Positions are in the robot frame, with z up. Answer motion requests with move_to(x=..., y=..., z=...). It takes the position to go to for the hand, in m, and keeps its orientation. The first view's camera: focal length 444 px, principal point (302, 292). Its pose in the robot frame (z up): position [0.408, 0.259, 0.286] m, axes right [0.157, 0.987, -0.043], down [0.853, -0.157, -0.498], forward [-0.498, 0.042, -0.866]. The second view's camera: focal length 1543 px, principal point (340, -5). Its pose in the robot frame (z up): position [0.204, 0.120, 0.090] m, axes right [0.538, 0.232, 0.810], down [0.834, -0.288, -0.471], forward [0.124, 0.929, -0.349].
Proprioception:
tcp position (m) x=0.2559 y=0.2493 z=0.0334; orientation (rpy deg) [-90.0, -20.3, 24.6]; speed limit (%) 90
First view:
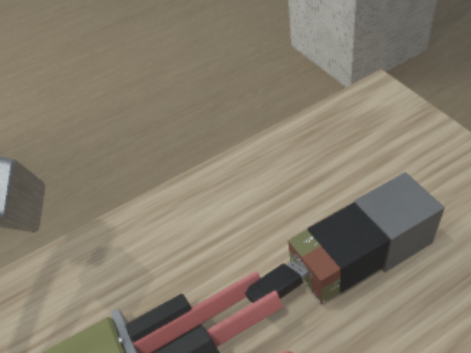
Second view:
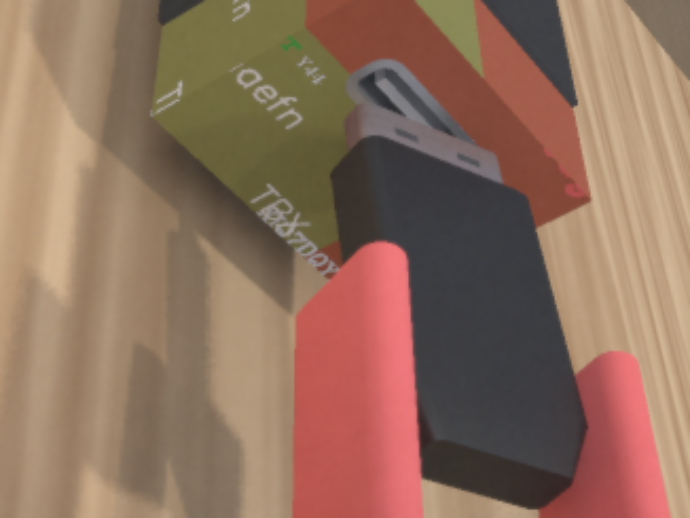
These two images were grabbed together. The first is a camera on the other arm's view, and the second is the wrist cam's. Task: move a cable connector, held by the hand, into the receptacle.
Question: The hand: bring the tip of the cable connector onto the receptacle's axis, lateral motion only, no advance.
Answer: move_to(x=0.2560, y=0.2493, z=0.0333)
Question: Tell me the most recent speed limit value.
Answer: 90%
